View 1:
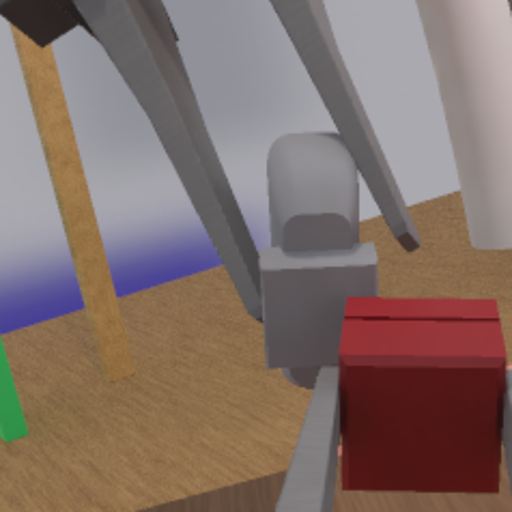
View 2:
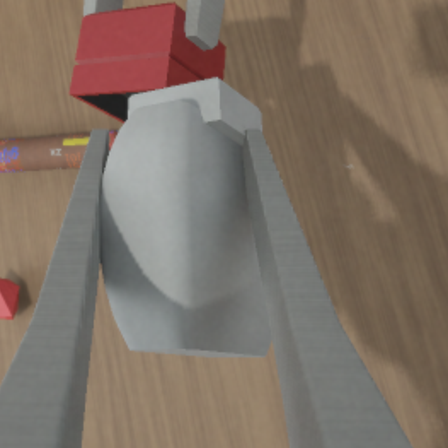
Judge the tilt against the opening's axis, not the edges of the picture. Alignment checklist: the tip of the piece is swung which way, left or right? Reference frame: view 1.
right
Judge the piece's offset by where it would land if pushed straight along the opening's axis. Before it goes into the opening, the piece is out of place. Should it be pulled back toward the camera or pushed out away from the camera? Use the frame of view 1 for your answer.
Pushed out
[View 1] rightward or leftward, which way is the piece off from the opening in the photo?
leftward
